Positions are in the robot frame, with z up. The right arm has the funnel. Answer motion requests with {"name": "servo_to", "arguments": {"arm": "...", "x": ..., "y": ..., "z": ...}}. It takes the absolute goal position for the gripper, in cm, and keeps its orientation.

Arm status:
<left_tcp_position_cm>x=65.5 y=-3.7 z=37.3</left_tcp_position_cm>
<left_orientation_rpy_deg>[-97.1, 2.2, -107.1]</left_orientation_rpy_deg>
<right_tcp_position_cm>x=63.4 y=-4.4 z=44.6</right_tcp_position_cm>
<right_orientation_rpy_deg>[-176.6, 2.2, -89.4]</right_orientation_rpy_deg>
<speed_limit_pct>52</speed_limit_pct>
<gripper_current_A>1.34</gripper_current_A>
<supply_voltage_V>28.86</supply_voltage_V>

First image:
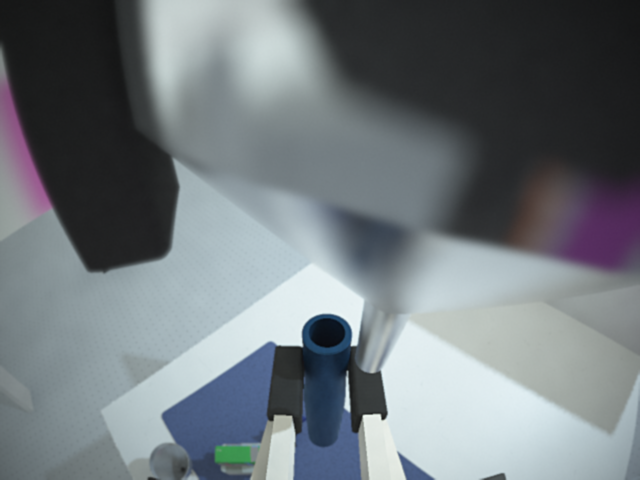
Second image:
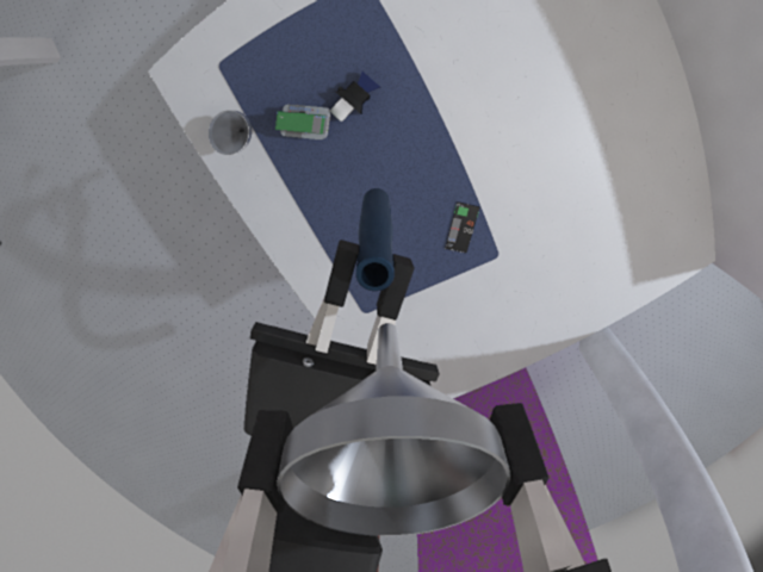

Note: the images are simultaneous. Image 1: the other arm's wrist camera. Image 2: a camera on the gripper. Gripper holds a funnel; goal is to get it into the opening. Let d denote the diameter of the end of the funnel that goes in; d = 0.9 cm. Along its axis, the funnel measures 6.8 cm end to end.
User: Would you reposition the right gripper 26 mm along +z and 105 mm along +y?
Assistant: {"name": "servo_to", "arguments": {"arm": "right", "x": 63.4, "y": 6.1, "z": 47.2}}

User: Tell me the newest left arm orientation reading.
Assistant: [-97.1, 2.2, -107.1]
